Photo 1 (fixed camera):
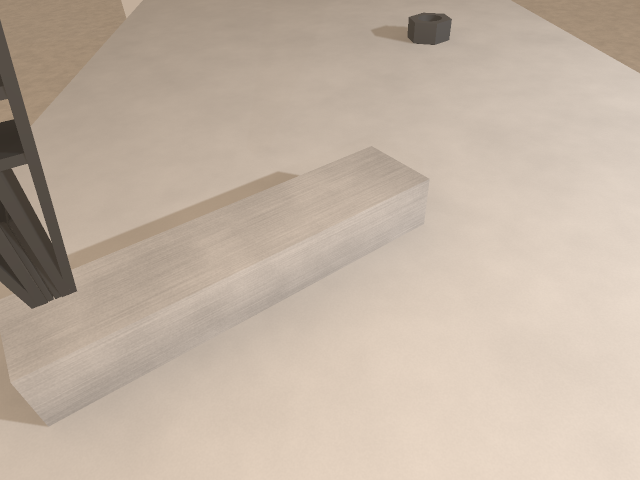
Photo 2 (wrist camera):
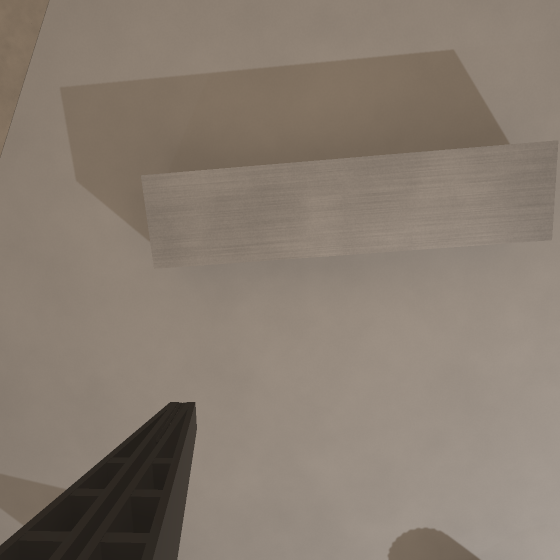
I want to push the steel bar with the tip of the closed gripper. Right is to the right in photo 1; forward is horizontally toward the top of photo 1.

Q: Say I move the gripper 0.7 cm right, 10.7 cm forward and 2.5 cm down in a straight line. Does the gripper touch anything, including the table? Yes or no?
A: No
